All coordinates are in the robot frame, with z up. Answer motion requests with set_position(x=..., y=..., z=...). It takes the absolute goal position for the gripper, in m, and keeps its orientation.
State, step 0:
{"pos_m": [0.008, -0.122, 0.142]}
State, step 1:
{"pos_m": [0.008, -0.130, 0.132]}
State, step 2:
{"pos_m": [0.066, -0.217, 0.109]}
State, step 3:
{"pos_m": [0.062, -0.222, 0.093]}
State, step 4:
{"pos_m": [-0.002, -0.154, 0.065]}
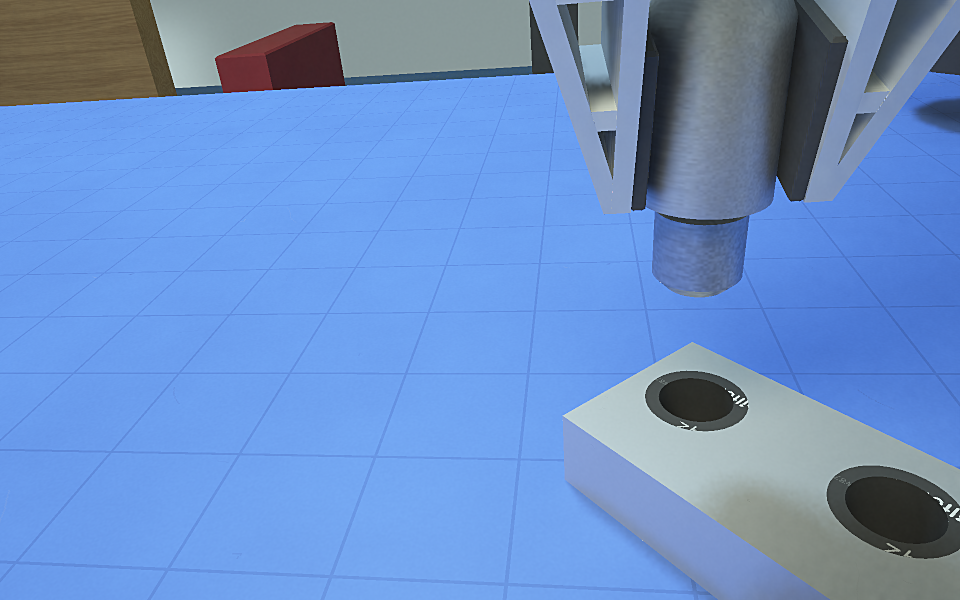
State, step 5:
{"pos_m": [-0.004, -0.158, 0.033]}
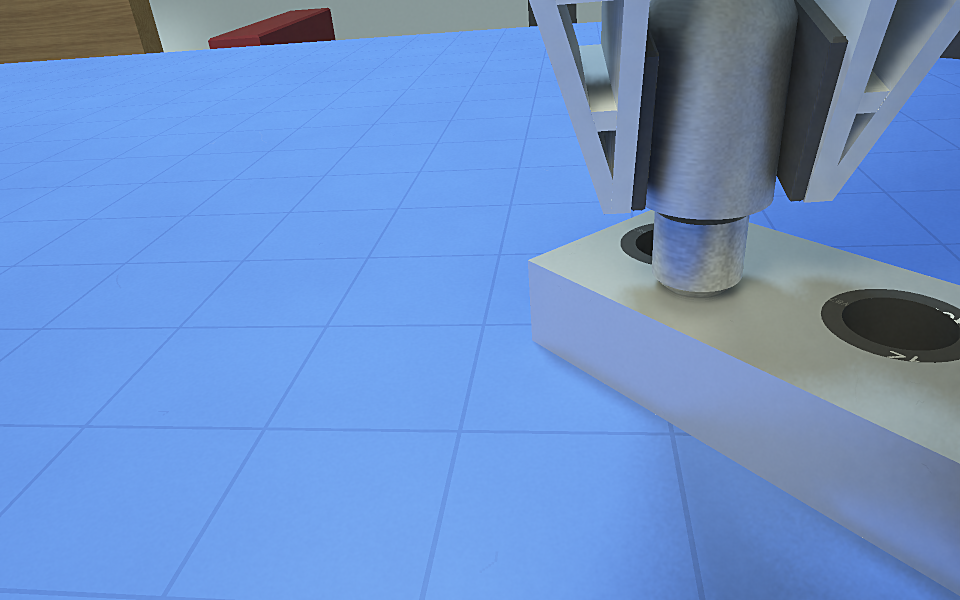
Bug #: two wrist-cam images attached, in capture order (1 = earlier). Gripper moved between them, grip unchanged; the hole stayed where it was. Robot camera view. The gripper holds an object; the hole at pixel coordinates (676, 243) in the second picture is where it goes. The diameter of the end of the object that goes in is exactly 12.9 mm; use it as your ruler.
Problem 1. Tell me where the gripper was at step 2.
[0.066, -0.217, 0.109]

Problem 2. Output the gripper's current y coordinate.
-0.158

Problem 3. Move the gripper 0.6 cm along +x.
set_position(x=0.002, y=-0.158, z=0.033)

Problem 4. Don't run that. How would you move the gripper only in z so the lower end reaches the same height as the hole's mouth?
set_position(x=-0.004, y=-0.158, z=0.033)
